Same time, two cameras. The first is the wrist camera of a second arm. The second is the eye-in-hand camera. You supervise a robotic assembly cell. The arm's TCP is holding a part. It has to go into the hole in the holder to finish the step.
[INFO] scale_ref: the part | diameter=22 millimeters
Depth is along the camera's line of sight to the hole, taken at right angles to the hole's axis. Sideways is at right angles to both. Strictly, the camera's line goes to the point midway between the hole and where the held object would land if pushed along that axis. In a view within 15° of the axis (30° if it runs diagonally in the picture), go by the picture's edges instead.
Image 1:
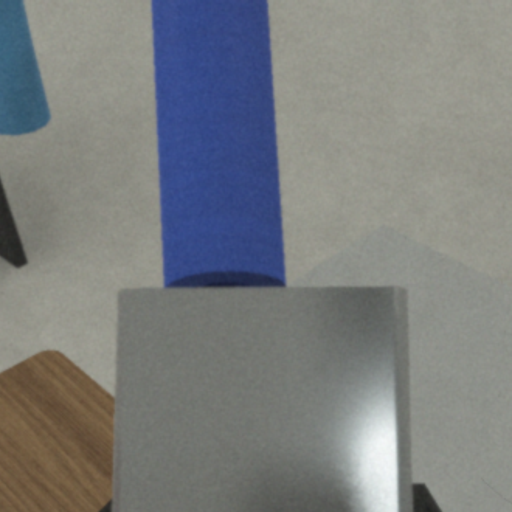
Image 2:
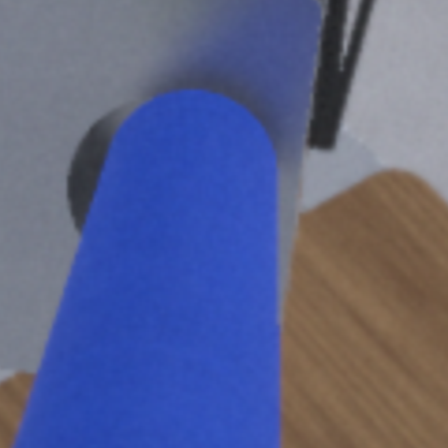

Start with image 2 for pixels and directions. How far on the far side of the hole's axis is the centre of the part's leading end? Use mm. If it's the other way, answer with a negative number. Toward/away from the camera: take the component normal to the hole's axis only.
-6
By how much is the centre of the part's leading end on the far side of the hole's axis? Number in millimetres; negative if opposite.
-6
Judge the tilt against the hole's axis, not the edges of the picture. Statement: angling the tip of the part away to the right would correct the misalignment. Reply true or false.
true
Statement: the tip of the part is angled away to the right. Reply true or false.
false
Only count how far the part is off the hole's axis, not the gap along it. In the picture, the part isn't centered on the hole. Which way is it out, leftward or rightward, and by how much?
Rightward, 2 mm
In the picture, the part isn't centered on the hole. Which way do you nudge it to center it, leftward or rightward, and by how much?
Leftward, 2 mm
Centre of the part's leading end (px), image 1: (225, 290)
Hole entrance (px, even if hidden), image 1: (249, 332)
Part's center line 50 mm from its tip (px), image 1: (212, 36)
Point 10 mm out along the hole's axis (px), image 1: (249, 280)
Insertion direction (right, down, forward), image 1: [0.01, 0.99, -0.14]
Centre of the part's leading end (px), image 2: (191, 173)
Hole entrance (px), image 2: (164, 192)
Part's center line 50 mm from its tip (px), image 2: (173, 292)
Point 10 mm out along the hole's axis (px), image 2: (156, 211)
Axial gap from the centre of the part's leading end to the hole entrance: 7 mm
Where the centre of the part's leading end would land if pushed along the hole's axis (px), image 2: (196, 161)
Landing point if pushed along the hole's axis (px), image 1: (225, 326)
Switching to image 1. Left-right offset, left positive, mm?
4 mm
